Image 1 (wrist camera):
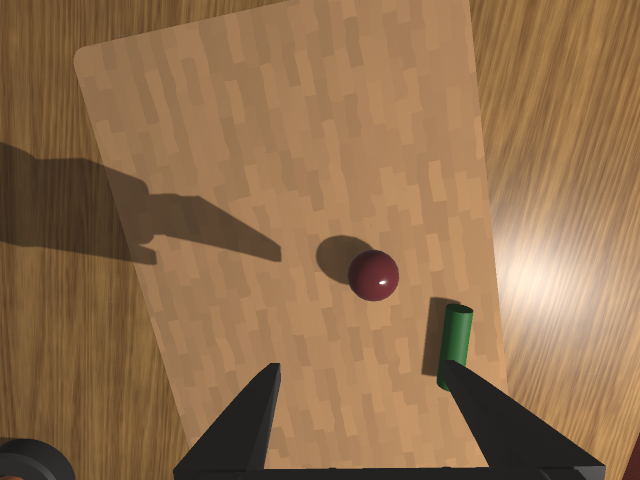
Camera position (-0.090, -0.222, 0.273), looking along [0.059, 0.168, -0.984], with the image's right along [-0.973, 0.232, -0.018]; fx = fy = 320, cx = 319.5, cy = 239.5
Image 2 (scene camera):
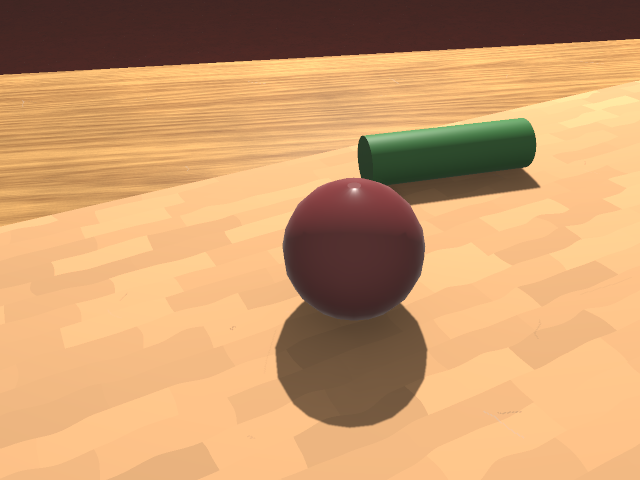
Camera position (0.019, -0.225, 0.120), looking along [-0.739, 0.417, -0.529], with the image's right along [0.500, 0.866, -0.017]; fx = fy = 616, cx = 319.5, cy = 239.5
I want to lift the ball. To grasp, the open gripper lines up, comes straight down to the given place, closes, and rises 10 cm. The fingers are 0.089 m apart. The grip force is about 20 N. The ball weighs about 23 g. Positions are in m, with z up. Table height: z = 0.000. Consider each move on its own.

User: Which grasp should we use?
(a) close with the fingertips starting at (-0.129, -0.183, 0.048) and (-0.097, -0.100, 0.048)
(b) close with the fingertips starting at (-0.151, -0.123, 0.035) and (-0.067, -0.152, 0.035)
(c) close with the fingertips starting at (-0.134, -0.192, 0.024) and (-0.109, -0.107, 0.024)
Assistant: (c)

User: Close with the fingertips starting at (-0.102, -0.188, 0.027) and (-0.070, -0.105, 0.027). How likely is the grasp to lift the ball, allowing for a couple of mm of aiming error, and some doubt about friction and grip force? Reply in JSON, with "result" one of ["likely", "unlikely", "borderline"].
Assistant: {"result": "unlikely"}

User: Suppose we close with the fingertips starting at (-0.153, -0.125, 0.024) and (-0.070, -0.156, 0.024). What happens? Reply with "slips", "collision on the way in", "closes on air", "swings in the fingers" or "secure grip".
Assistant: secure grip

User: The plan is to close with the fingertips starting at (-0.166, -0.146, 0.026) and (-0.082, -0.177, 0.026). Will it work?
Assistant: No

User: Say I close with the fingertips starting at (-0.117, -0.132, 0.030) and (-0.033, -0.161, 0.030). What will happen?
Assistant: A finger hits the ball on the way in.

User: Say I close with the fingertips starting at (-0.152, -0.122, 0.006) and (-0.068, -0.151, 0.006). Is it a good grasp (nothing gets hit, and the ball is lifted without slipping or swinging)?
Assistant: Yes

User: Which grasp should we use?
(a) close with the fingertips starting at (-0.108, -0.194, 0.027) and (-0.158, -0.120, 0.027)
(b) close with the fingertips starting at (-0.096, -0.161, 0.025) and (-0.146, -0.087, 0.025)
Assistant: (b)
